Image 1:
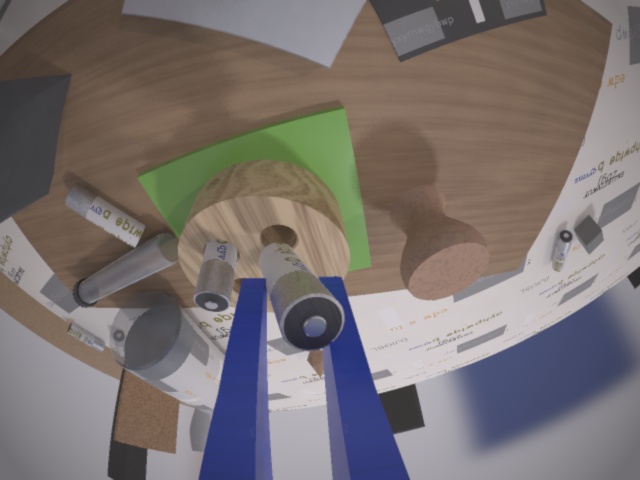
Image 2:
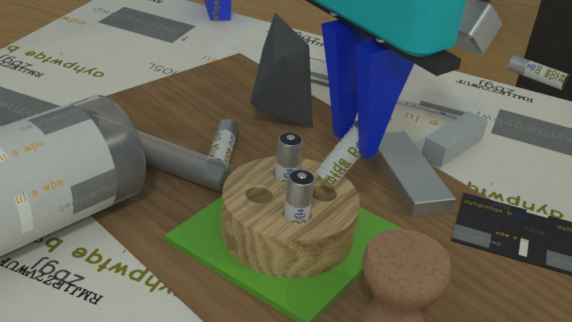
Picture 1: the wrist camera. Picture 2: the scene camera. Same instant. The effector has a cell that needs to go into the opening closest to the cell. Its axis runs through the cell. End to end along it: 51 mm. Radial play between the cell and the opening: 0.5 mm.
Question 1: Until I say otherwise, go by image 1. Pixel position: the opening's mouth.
(278, 239)

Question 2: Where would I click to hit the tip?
(277, 260)

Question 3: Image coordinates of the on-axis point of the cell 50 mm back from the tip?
(313, 324)

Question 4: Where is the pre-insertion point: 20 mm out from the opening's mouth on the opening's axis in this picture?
(277, 279)

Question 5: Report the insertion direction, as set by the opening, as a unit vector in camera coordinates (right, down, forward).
[-0.09, -0.70, 0.71]

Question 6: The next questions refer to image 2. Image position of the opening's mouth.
(323, 192)

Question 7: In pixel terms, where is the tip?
(325, 177)

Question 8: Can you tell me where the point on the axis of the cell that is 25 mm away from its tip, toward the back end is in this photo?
(353, 144)

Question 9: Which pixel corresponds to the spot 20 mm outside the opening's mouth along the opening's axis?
(327, 164)

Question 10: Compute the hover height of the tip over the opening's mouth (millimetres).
11.1 mm

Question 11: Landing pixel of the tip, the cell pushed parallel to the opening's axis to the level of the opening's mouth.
(323, 192)

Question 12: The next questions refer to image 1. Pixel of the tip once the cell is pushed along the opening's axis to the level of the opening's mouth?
(278, 240)

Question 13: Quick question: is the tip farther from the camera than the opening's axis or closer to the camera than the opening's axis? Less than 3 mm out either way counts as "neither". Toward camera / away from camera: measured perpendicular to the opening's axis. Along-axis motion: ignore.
neither

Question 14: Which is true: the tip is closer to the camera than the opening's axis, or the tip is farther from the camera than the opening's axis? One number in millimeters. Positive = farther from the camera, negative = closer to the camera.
0.1

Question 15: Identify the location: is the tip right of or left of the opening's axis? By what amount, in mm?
left, 0.1 mm

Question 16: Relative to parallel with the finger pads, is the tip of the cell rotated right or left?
left

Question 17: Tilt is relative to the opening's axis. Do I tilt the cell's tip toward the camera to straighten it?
Yes.

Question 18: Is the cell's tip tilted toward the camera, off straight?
No.

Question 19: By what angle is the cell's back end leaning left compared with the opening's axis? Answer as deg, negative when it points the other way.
-9

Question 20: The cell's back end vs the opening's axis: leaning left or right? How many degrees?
right, 9 degrees
